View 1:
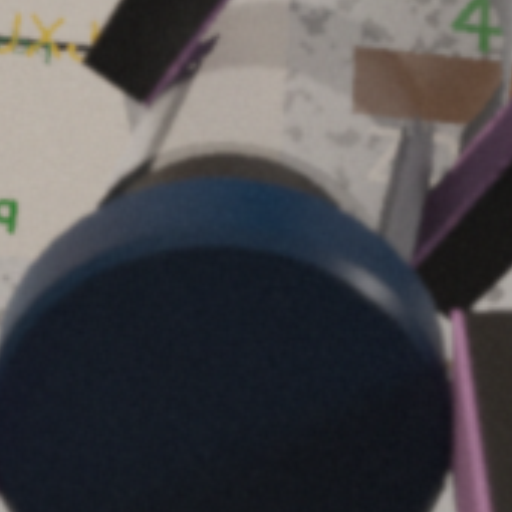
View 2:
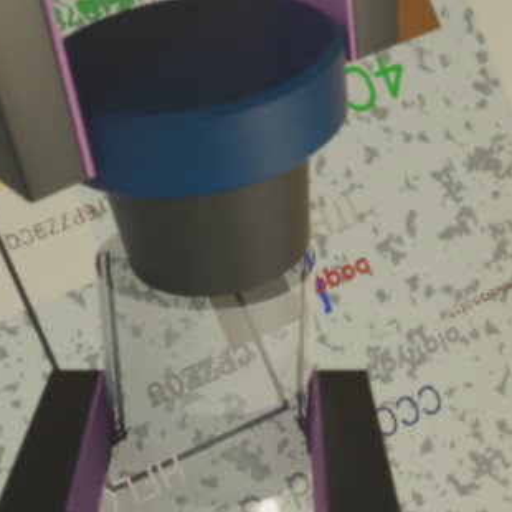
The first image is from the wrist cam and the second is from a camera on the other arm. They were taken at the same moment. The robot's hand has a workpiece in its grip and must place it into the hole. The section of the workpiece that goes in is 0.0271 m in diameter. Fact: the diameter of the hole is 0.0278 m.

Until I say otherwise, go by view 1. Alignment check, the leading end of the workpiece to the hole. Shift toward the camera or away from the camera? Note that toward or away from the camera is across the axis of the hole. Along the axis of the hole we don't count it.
Away
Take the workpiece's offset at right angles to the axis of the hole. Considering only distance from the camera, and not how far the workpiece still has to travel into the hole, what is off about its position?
It is too close to the camera
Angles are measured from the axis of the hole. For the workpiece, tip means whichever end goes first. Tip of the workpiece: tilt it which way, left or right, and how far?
8° to the right
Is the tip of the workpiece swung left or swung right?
It's swung left.
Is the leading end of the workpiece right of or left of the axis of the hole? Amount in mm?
Left, 1 mm
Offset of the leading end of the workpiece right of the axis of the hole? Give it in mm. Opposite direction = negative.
-1
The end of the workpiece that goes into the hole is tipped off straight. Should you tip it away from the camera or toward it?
toward
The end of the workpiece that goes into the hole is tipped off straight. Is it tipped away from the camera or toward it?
away
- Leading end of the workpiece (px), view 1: [228, 274]
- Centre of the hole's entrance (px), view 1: [237, 289]
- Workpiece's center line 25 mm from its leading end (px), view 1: [220, 424]
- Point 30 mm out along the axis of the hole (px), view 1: [171, 470]
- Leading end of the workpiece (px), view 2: [219, 245]
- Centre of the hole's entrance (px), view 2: [205, 256]
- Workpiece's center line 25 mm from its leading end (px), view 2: [188, 70]
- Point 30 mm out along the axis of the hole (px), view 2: [198, 39]
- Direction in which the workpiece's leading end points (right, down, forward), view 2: [0.12, 0.78, 0.62]
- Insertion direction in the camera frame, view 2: [0.00, 0.84, 0.54]
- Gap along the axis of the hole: 3 mm
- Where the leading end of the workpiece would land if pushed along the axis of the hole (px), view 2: [219, 264]
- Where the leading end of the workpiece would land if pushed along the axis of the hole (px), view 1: [233, 259]
